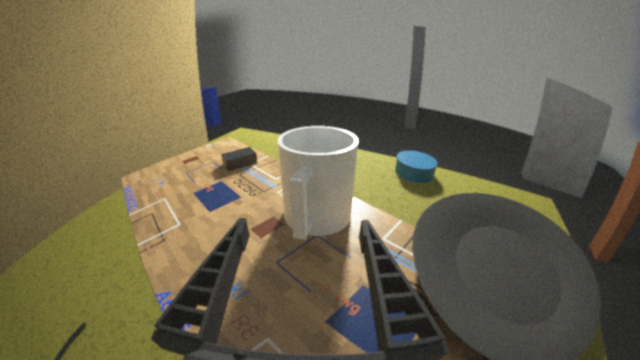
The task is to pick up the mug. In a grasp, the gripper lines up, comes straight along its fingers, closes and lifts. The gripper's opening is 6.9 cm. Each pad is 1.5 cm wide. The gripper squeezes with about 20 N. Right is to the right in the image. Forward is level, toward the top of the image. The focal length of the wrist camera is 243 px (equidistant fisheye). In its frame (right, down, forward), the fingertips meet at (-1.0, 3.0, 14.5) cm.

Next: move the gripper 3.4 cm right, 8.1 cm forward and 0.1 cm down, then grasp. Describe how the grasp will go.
A finger hits the mug on the way in.

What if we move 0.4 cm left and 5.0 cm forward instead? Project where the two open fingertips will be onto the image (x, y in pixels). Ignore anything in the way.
(258, 185) and (345, 186)

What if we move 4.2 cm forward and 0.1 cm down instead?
(261, 191) and (352, 192)

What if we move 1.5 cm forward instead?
(253, 212) and (356, 213)

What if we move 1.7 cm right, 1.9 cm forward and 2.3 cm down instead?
(282, 234) and (375, 234)
